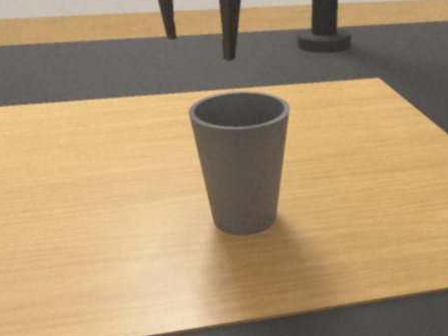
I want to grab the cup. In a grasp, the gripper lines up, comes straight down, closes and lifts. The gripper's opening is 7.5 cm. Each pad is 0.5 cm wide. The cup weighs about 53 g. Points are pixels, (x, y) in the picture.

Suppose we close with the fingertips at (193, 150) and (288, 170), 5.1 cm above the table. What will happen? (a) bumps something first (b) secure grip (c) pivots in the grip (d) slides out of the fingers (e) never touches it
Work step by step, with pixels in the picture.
Way in: clear.
The fingers overlap it by 3.6 cm from their tips.
Width at the pads: 6.2 cm
Once gripped, the pads press on it about 10° from head-on.
Weight: about 53 g
Center of mass: (242, 167), 0.8 cm horizontally from the middle of where it's gripped
The pads can hold that.
Answer: b
